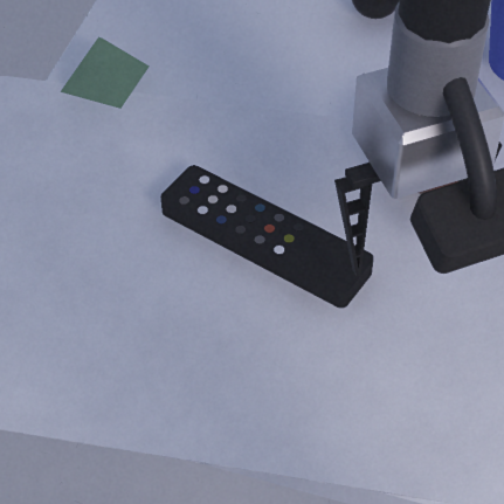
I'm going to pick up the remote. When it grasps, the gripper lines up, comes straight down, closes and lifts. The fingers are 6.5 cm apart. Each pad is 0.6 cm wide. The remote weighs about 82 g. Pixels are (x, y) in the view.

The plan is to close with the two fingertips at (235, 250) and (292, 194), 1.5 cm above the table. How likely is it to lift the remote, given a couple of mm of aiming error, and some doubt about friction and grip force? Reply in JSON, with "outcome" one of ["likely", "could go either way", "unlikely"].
{"outcome": "could go either way"}
